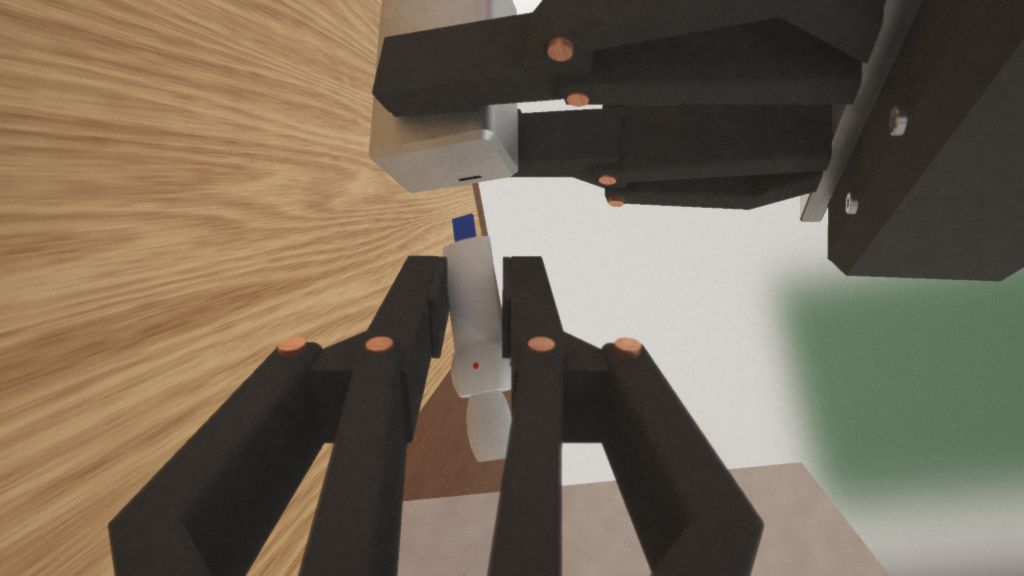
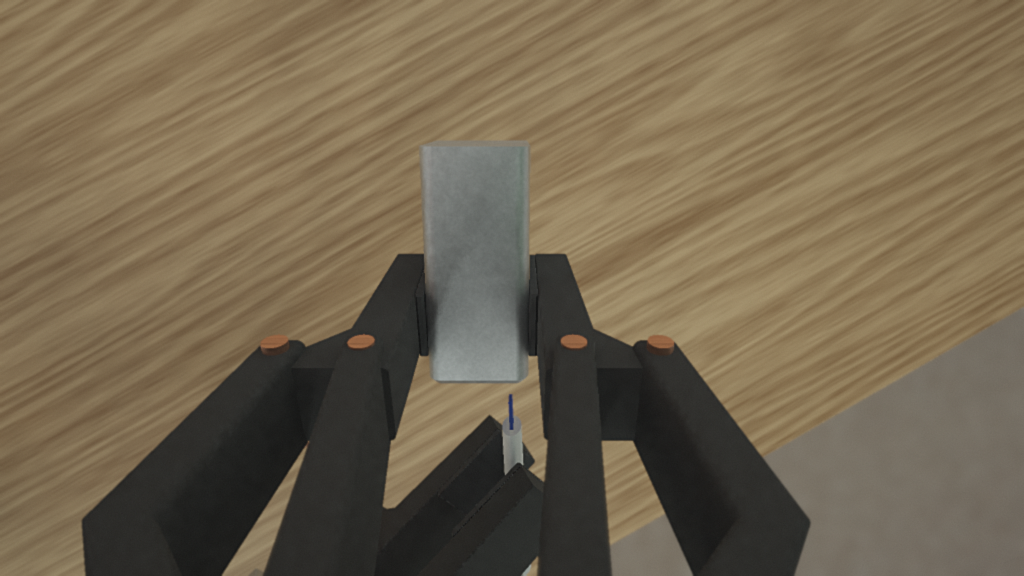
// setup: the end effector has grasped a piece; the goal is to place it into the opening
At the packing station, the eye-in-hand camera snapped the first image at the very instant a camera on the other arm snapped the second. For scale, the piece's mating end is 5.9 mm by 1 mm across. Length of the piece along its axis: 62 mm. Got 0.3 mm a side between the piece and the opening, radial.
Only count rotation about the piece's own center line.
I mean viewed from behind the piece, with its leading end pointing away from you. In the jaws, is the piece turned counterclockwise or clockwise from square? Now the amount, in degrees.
21 degrees counterclockwise
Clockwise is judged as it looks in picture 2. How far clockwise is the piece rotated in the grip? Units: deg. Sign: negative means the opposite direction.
21
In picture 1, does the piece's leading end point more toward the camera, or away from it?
Away
